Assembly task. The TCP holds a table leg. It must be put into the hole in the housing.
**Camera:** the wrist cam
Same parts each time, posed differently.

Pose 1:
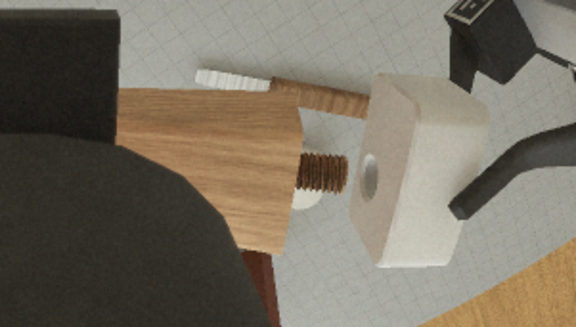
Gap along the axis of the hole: 7.7 mm

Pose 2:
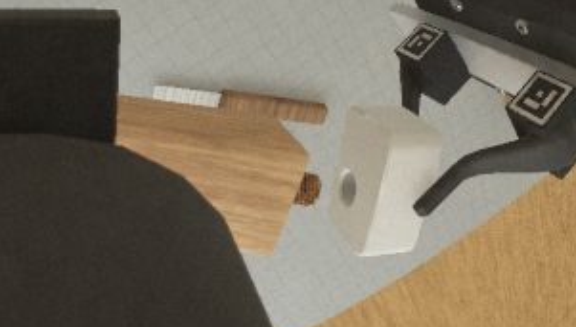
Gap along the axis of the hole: 18.4 mm

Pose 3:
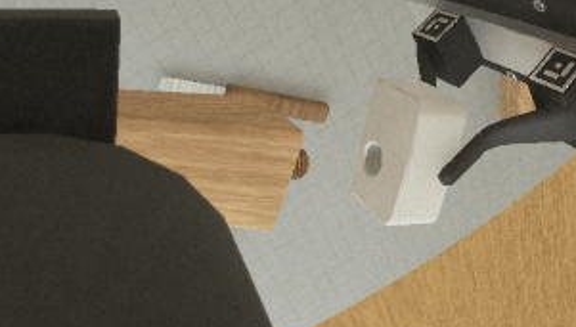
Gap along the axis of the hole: 27.4 mm

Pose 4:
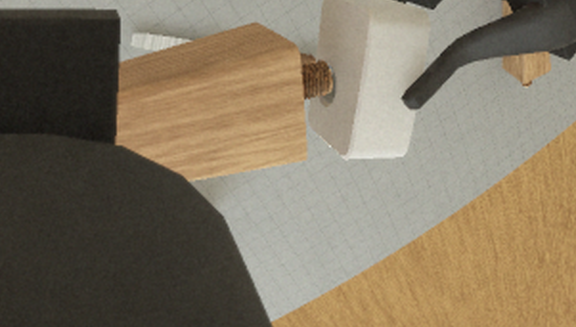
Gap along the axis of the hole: 2.4 mm

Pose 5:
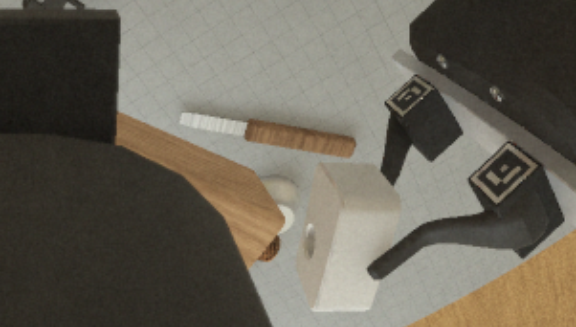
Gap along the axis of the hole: 14.6 mm
